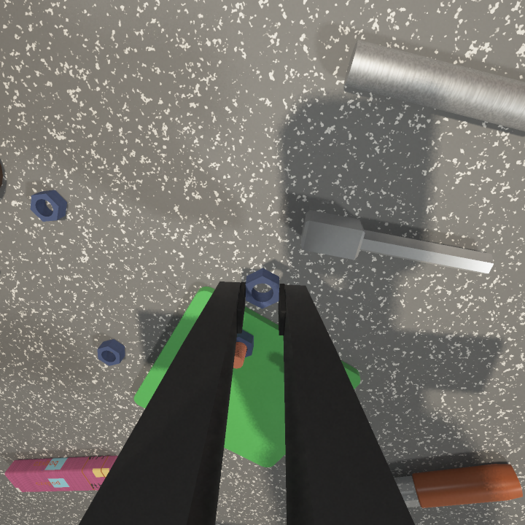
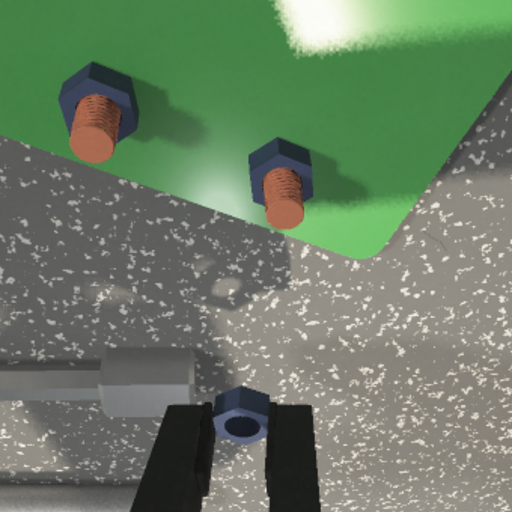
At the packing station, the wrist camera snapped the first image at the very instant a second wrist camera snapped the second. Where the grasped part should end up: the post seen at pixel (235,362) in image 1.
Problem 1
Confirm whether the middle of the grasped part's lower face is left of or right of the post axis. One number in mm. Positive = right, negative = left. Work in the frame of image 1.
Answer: 2
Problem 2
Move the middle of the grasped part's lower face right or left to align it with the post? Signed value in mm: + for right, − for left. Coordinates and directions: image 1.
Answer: -2
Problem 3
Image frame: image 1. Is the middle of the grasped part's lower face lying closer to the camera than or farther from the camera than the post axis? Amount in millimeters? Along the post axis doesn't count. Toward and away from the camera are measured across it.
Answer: closer, 38 mm
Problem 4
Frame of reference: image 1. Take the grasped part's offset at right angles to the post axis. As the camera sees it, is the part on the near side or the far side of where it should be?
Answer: the near side
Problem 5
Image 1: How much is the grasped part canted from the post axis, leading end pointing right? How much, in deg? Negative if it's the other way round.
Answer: -6
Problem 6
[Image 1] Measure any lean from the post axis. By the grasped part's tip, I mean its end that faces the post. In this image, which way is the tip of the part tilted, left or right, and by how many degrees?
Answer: Left, 6 degrees
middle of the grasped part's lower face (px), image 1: (262, 283)
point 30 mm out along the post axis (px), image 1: (215, 435)
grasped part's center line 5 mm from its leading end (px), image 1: (262, 292)
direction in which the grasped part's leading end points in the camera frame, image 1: [0.02, -0.45, 0.89]
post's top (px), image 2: (285, 215)
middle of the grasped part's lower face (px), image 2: (244, 403)
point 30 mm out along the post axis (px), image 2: (301, 366)
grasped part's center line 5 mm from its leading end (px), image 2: (242, 426)
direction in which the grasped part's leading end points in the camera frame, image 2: [0.00, -0.73, 0.68]
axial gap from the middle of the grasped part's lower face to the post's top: 5 mm
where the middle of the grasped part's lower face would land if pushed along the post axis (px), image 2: (243, 381)
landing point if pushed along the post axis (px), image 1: (264, 275)
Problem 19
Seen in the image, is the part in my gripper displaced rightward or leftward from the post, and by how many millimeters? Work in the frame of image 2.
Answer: Leftward, 9 mm
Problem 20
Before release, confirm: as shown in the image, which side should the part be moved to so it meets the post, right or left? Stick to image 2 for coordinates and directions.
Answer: Right
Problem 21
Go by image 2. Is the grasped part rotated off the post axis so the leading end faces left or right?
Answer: right
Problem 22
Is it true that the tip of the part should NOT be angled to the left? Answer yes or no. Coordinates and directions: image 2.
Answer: no
